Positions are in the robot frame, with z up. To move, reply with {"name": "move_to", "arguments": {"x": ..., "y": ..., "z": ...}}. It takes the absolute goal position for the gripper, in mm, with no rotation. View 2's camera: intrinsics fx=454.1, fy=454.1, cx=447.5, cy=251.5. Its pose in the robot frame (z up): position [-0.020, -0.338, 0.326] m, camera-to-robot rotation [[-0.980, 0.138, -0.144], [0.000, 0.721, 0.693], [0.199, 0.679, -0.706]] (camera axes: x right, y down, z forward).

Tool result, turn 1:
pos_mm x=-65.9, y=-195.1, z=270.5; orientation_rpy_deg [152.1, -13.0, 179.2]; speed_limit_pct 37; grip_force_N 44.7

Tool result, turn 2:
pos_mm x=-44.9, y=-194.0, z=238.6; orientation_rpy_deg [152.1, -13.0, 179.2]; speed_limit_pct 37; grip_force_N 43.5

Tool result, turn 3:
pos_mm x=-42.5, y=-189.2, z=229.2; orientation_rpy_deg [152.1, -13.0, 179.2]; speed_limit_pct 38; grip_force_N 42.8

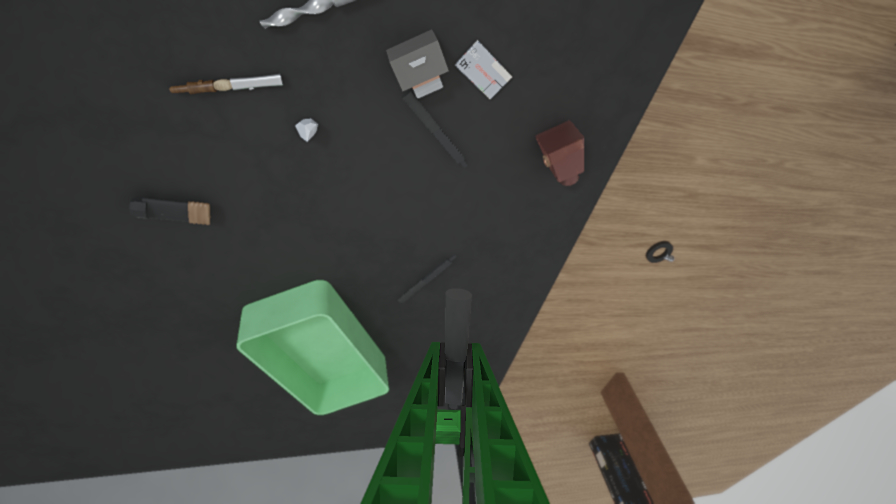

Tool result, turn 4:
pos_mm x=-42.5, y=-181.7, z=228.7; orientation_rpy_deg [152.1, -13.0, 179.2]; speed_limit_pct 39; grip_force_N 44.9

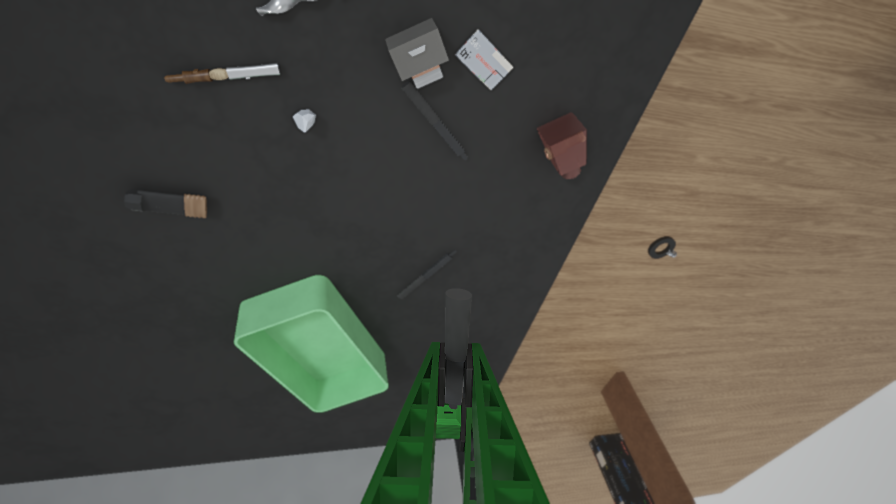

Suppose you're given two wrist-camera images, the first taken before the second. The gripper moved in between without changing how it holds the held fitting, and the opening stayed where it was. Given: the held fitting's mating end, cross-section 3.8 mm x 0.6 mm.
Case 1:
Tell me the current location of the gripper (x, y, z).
x=-42.5, y=-181.7, z=228.7

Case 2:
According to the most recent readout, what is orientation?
[152.1, -13.0, 179.2]

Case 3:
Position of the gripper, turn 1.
x=-65.9, y=-195.1, z=270.5

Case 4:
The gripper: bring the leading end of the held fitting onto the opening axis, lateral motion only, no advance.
{"name": "move_to", "arguments": {"x": -40.3, "y": -181.7, "z": 228.8}}
